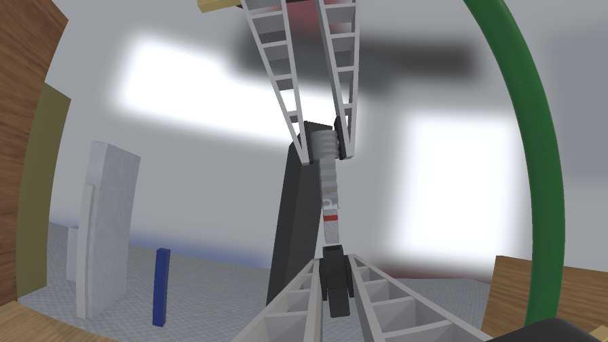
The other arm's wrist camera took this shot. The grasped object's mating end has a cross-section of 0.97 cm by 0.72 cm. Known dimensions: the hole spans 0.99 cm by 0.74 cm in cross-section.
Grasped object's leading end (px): [332, 241]
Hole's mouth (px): [332, 248]
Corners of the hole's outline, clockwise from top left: [325, 247], [338, 245], [339, 249], [325, 251]
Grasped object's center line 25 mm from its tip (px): [328, 195]
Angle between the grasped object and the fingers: 5 degrees
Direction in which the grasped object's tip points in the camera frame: [0.08, 1.00, -0.01]
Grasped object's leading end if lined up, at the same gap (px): [331, 242]
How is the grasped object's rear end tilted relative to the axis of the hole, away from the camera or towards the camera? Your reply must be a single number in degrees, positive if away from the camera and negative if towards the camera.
-2
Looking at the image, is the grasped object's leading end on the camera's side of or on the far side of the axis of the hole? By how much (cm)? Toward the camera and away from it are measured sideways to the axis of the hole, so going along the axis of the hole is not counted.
Unclear from this view: probably between 0.10 cm to the camera's side and 1.00 cm to the far side. A closer look or another angle would help.
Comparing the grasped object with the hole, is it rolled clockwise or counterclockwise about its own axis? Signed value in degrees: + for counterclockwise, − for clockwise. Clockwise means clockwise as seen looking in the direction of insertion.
3
